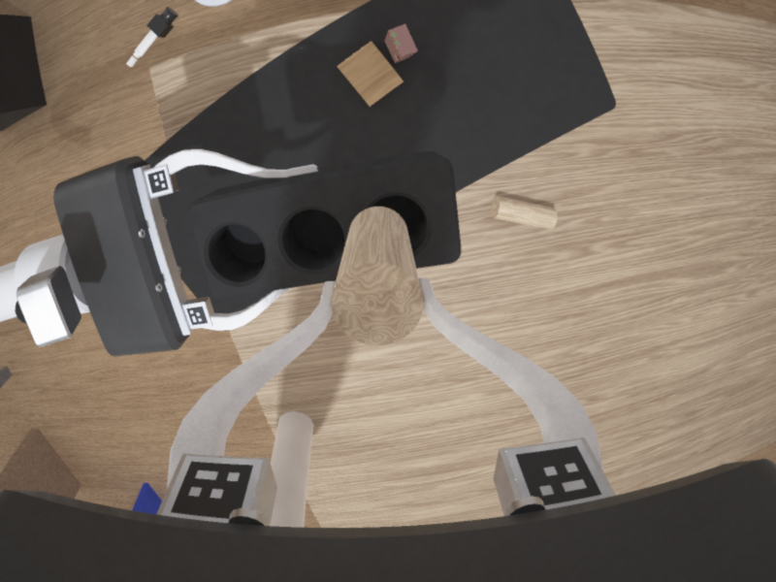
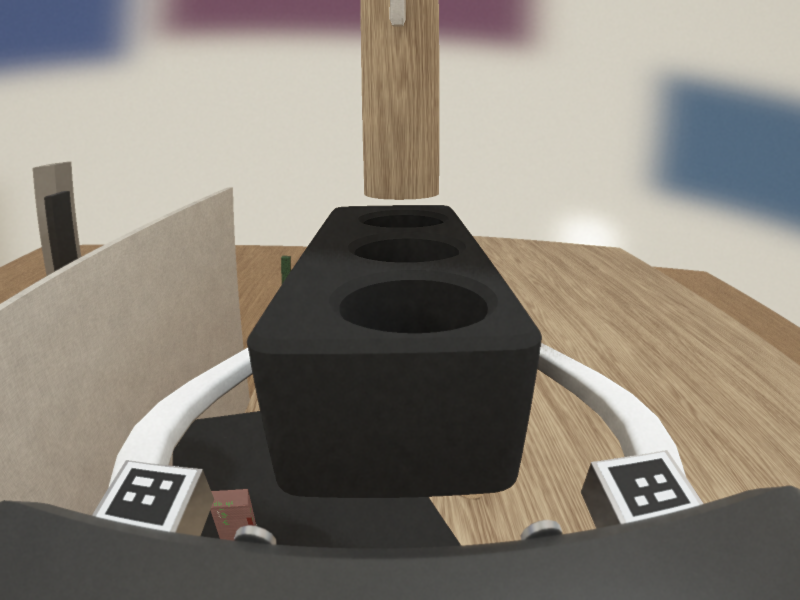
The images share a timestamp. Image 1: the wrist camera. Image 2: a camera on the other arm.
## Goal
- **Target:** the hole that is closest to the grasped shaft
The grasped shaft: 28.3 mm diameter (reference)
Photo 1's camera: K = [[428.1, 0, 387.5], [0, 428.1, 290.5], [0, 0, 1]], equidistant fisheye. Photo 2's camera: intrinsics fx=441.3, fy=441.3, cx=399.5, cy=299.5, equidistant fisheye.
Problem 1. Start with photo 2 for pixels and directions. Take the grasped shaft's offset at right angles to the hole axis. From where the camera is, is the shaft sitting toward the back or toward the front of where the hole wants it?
front

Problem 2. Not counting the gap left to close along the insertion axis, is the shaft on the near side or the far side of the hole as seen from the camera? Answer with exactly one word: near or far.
near

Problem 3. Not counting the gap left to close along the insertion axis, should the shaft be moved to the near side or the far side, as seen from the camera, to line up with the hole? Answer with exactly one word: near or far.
far
